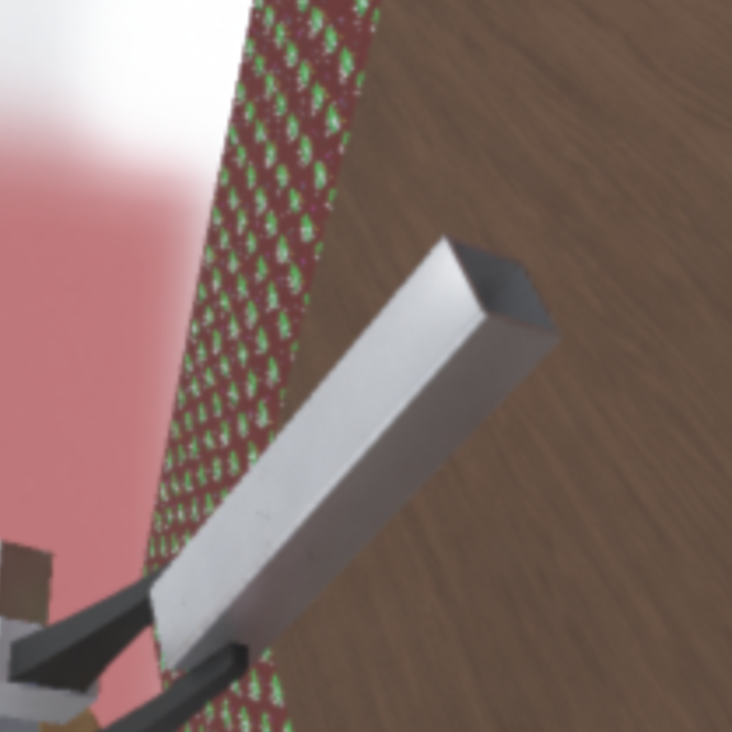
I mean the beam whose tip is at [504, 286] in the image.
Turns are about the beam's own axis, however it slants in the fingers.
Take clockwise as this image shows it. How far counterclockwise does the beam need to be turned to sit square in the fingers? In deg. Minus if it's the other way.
-8
